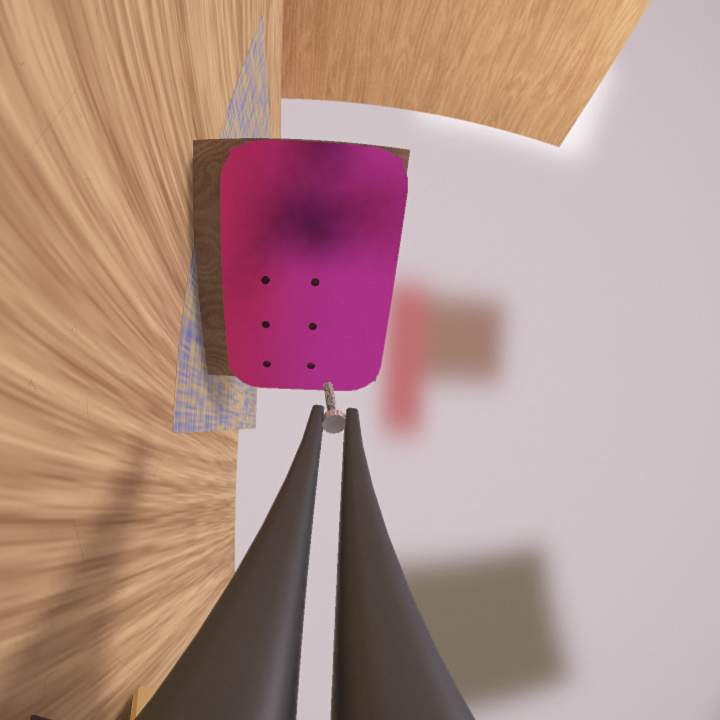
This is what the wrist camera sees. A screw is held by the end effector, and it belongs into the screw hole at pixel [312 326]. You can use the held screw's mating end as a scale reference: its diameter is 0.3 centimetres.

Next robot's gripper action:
Tilt the screw's rear end 4.4° left, pivoting on its tip. Move the screw 6.1 mm left and 16.2 mm away from the camera. Then guide it straight in.
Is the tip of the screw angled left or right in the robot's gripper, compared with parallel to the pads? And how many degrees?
left, 9.6°
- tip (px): (328, 385)
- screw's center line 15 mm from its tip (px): (333, 415)
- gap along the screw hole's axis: 71.4 mm
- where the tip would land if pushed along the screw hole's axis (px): (325, 296)
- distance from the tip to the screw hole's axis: 17.3 mm
